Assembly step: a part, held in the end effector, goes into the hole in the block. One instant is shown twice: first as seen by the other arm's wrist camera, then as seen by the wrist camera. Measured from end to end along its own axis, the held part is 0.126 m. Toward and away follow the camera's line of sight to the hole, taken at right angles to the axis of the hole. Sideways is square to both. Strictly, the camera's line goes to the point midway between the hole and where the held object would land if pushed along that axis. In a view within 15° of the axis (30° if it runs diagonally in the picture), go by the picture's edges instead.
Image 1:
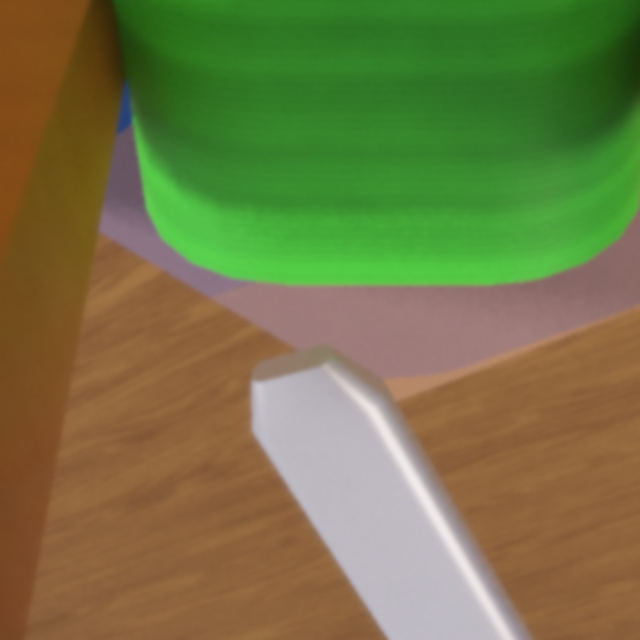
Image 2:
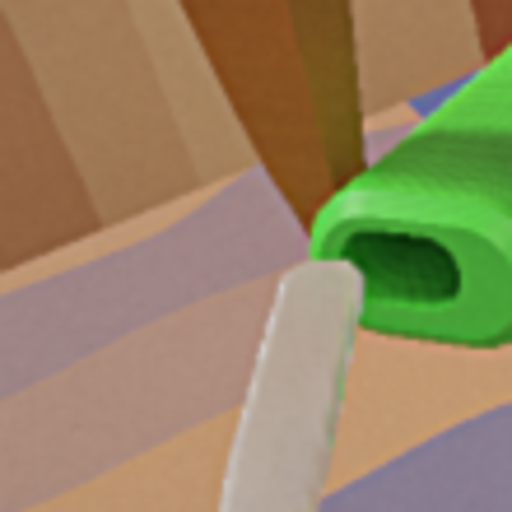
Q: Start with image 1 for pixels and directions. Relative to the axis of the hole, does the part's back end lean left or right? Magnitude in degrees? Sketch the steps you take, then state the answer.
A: Leading end at (291, 363)
20 mm back along its center line: (418, 568)
If it were straight, that would be at (313, 575)
The difference has a component of 105.0 px right
At about 15.29 px/mm, that's 105.0 / 15.29 = 6.9 mm
Its back end leans asin(6.9 / 20) = 20° that way, so its leading end points left
Answer: 20° right

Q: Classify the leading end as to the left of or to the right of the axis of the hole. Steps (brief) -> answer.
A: Leading end at (291, 363), hole at (361, 211)
Gap along the axis ≈ 8.8 mm
Pushed straight in, it lands at (280, 253)
Its miss has a component of 84.8 px left
Scale that way ≈ 17.56 px/mm
Offset = 84.8 / 17.56 = 4.8 mm
Answer: left

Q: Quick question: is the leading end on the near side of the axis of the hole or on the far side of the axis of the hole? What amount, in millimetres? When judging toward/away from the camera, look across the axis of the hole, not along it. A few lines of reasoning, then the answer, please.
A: Image 1: leading end at (291, 363), hole at (361, 211)
Image 2: leading end at (326, 268), hole at (399, 270)
Let g be the gap along the axis, d the offset away from image 1's camera, and s the offset to the right in image 1
s ≈ -4.8 mm
In image 1 it looks 8.6 mm out along the axis: 0.75 g - 0.66 d - 0.02 s = 8.6
In image 2 it looks 5.4 mm out along the axis: 0.57 g + 0.67 d - 0.48 s = 5.4
Solving: g = 8.8 mm, d = -2.9 mm
Answer: 2.9 mm to the near side

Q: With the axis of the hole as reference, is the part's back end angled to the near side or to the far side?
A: near side

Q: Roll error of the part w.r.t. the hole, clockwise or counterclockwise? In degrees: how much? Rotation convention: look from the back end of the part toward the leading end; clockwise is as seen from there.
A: 0°
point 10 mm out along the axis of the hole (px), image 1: (369, 333)
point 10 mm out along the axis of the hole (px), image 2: (361, 307)
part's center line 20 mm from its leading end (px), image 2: (306, 350)
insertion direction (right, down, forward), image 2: [0.36, -0.49, 0.80]
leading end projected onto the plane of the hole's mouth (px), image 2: (361, 236)

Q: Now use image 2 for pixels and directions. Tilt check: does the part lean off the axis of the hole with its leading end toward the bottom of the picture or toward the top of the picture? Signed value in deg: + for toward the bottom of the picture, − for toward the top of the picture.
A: -13
